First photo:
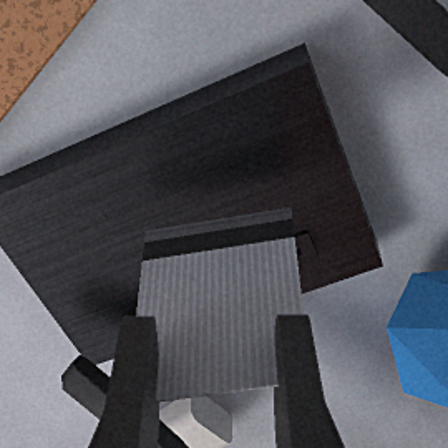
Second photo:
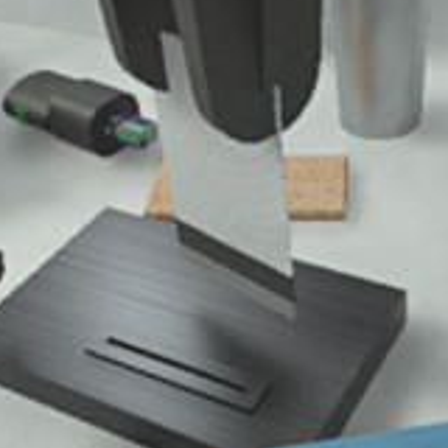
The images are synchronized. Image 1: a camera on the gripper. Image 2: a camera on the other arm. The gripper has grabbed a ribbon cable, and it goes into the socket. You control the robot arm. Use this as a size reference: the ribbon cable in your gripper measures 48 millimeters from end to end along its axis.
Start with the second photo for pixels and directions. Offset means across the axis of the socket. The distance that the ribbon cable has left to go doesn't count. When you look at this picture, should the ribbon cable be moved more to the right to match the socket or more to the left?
left

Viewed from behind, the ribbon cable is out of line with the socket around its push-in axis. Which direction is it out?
Clockwise

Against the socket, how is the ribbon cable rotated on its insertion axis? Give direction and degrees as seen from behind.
Clockwise 13°

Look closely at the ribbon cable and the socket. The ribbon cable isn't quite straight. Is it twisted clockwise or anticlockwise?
clockwise

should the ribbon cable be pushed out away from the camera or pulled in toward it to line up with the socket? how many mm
pulled in toward the camera, 11.3 mm

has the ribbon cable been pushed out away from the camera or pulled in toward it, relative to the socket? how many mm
pushed out away from the camera, 11.3 mm

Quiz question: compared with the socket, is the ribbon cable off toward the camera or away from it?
Away from it

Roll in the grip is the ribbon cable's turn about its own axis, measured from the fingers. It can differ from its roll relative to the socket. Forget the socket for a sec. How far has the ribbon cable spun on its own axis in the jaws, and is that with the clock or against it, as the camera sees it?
10 degrees against the clock
